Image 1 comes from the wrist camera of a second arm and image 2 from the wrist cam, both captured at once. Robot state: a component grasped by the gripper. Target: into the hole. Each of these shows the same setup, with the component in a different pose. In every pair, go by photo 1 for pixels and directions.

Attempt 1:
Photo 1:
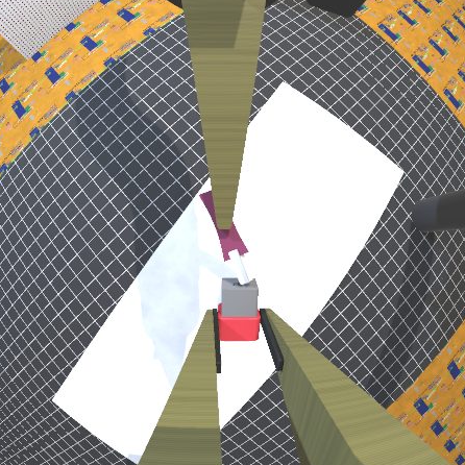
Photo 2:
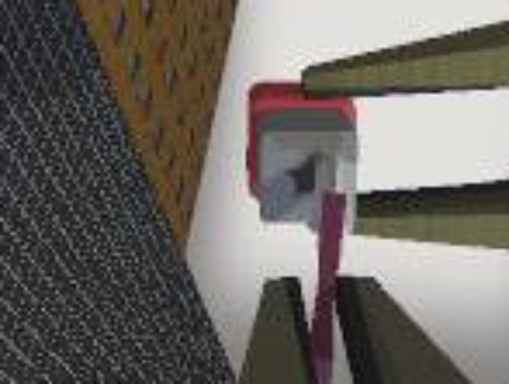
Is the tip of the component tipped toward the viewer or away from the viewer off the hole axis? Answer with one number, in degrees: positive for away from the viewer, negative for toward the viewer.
-7
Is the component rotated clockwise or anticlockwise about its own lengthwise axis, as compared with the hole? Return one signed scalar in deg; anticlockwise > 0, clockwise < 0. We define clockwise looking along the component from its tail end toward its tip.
0
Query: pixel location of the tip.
[246, 282]
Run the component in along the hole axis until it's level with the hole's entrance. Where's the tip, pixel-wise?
[246, 286]
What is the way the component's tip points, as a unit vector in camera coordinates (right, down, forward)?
[0.36, 0.93, -0.02]
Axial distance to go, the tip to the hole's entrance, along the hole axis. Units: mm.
2.0 mm

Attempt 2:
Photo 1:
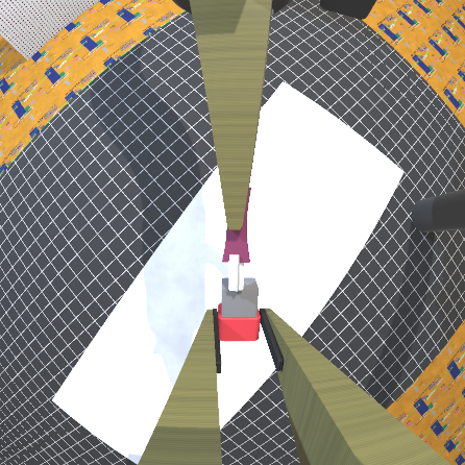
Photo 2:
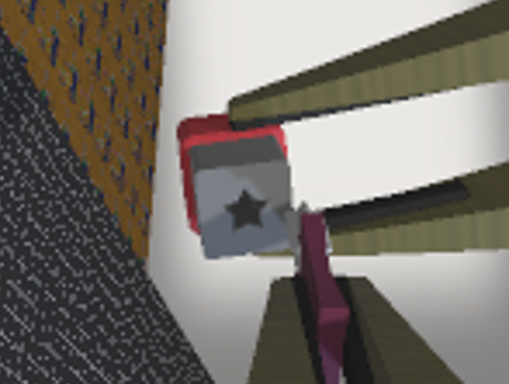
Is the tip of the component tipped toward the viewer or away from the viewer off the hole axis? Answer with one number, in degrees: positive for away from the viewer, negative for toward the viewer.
-5
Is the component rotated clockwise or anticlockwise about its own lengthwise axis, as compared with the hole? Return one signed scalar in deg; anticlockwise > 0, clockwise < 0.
-9
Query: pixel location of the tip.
[235, 289]
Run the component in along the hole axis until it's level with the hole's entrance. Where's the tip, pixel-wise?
[235, 290]
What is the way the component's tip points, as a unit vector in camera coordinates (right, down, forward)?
[-0.01, 1.00, 0.06]
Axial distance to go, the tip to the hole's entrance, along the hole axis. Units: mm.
0.4 mm

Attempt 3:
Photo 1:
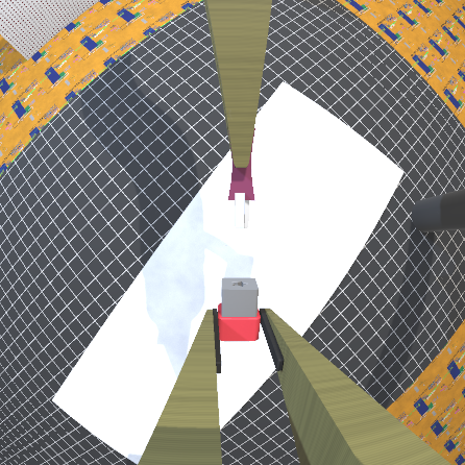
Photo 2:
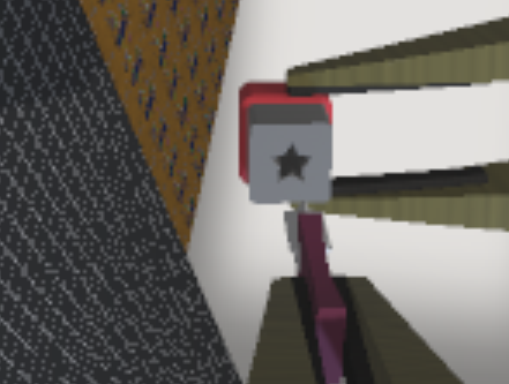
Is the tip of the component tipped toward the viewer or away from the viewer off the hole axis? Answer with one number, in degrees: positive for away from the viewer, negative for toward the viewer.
0
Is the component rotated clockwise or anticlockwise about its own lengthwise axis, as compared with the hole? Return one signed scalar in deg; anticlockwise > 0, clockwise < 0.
0
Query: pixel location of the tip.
[240, 228]
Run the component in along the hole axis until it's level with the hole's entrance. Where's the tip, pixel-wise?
[239, 283]
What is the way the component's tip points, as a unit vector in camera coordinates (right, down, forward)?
[0.00, 0.99, 0.15]
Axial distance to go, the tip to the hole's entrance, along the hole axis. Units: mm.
24.3 mm

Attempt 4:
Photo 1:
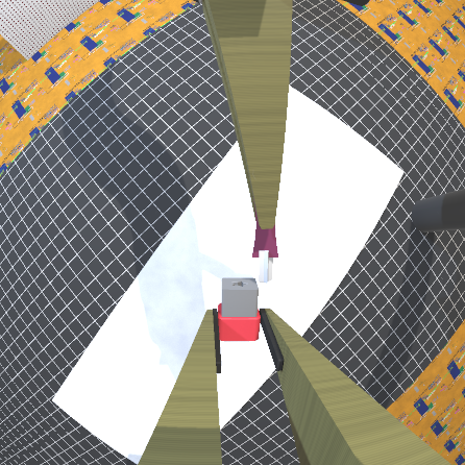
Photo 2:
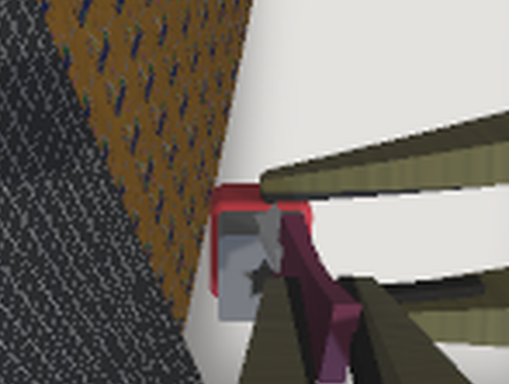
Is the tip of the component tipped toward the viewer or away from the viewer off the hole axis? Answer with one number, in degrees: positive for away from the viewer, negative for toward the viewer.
9
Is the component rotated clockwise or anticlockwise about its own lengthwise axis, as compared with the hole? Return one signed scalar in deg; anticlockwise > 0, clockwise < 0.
-7
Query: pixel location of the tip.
[264, 280]
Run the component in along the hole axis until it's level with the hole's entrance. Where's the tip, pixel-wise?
[264, 284]
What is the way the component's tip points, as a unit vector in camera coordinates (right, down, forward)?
[0.06, 0.95, 0.29]
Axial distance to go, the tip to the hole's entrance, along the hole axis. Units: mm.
1.6 mm

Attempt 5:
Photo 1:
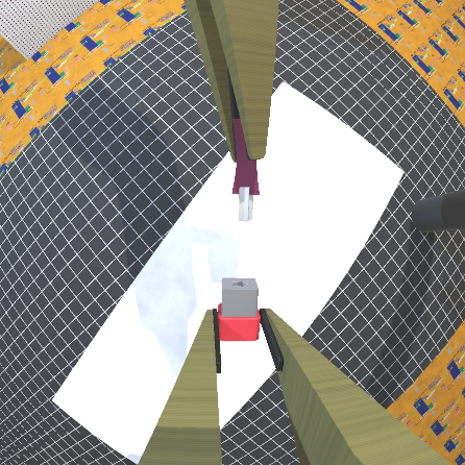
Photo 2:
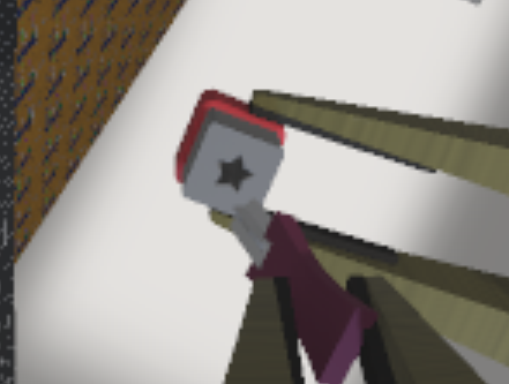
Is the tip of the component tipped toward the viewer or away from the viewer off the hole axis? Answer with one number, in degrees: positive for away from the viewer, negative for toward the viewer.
15
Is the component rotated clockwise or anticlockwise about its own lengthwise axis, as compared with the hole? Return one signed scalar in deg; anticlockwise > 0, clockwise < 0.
-1
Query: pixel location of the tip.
[244, 220]
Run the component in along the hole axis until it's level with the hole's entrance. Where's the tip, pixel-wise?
[242, 283]
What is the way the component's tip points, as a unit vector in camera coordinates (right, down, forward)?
[0.01, 0.91, 0.41]
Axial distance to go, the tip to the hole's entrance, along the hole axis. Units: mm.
27.6 mm

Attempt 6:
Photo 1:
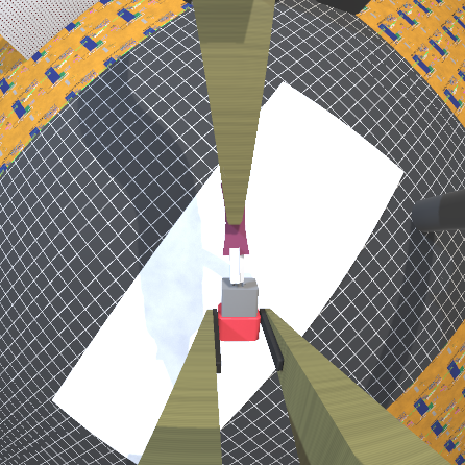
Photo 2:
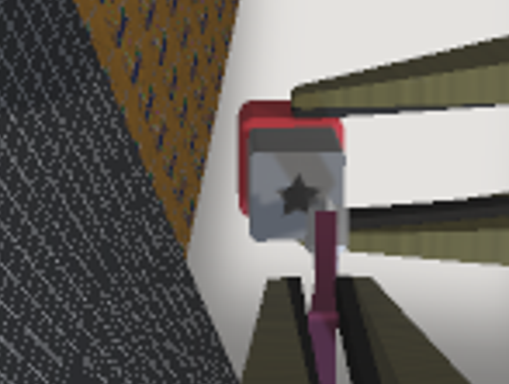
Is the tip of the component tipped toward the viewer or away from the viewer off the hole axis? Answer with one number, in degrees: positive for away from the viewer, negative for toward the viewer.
-7
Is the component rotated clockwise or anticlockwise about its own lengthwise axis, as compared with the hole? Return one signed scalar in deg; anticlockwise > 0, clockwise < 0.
3
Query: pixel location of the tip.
[236, 282]
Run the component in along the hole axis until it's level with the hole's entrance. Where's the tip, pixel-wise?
[236, 287]
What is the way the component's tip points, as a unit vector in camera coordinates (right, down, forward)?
[0.03, 1.00, 0.03]
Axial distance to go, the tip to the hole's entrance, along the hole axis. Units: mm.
2.1 mm
